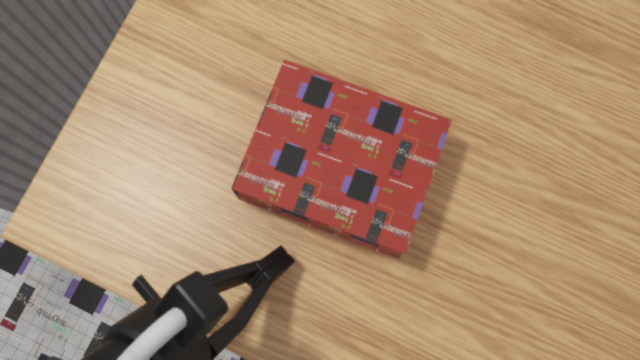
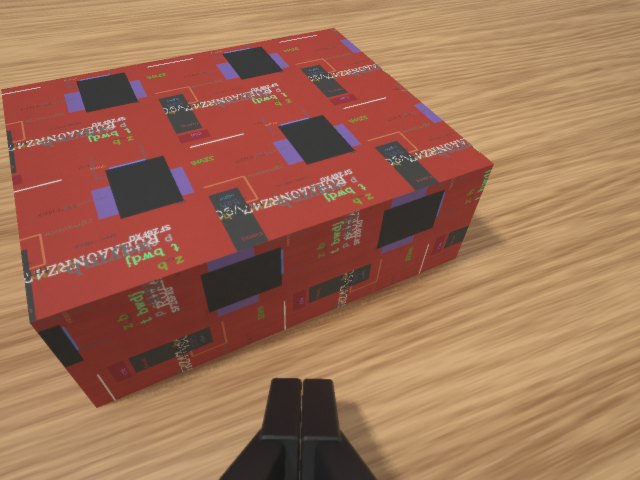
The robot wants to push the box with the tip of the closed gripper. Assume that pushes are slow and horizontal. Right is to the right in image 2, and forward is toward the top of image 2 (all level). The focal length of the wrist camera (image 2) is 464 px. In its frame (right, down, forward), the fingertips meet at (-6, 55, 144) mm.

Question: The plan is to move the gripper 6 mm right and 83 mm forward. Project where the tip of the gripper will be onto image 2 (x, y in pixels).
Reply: (320, 226)

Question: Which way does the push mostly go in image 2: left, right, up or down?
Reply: up

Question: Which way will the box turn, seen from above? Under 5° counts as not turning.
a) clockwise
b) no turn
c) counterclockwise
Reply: c

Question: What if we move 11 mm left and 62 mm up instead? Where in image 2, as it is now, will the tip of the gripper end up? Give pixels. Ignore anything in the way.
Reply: (253, 304)

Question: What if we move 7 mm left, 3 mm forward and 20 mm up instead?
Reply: (276, 378)

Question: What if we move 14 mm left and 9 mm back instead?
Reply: (253, 449)
